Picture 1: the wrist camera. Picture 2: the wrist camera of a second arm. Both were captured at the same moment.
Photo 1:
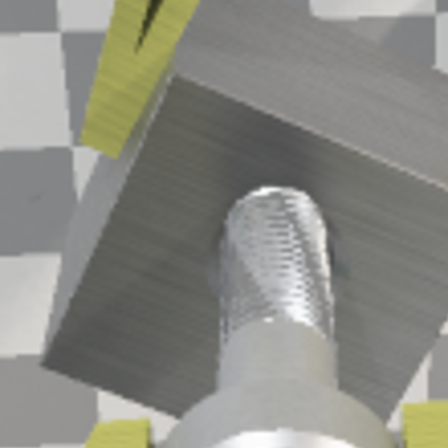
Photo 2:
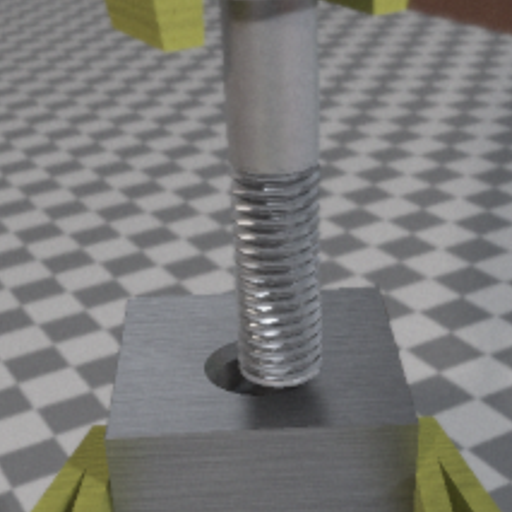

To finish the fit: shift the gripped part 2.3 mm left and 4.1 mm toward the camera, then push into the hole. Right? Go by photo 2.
No. That move goes the wrong way. Shift the gripped part 2.3 mm left and 4.1 mm away from the camera. Then guide it straight in.
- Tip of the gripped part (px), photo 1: [275, 231]
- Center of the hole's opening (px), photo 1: [277, 265]
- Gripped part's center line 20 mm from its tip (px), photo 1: [276, 334]
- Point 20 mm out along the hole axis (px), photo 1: [279, 370]
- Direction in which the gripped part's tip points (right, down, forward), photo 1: [0.00, -0.52, 0.85]
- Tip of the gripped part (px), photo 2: [280, 367]
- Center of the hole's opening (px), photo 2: [261, 365]
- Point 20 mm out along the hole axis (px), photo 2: [254, 210]
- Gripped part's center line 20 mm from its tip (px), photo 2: [275, 206]
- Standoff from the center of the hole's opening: 2.0 mm
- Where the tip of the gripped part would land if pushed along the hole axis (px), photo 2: [280, 381]
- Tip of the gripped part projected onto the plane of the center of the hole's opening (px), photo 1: [275, 222]

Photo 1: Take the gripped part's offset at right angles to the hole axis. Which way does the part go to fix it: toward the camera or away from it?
Away from the camera, 4.7 mm.

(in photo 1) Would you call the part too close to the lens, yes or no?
Yes
